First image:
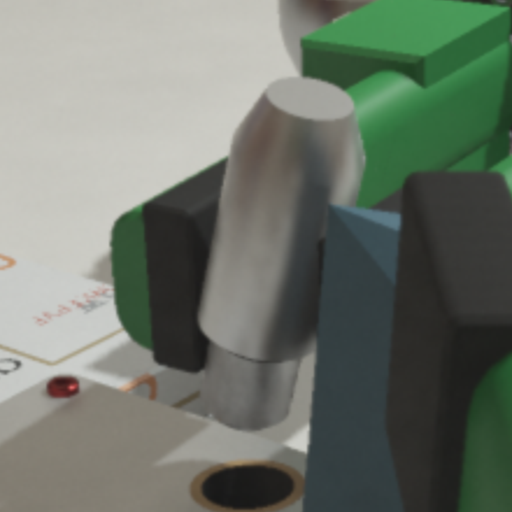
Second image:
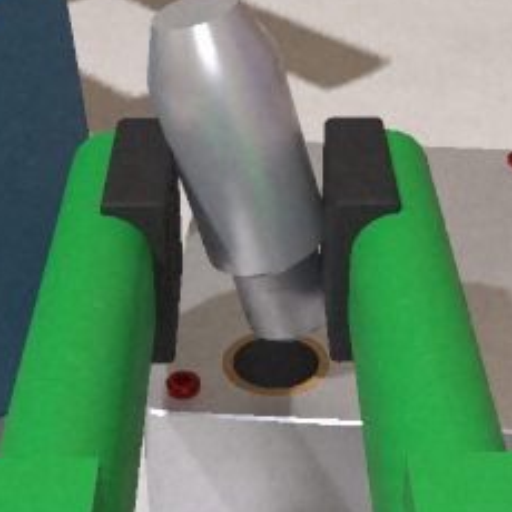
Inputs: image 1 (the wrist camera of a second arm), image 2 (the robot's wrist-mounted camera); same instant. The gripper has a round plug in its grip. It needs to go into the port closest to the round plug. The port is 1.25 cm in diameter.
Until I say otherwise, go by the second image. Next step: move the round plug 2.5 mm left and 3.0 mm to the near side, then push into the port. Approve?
No. That move goes the wrong way. Swing the round plug's tail end 15.2° right, pivoting on its tip. Shift the round plug 2.5 mm left and 3.0 mm to the far side. Then guide it straight in.

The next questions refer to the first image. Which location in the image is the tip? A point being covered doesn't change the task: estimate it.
[242, 412]

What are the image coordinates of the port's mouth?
[247, 486]

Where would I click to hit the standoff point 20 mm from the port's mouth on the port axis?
[240, 350]

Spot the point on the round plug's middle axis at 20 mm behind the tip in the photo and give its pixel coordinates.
[269, 285]

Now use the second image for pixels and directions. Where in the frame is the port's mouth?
[275, 362]

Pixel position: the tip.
[294, 322]

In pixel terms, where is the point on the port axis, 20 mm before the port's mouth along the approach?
[276, 243]

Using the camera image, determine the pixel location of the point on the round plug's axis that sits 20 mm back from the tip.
[255, 200]

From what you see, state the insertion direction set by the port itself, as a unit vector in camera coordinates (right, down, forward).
[-0.01, 0.85, 0.53]

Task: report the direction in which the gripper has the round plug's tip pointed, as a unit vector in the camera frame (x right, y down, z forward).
[0.25, 0.82, 0.51]

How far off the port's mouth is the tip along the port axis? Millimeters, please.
9.1 mm

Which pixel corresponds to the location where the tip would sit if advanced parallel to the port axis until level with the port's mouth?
[293, 375]

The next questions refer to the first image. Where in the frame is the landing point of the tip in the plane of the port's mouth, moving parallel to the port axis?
[245, 473]
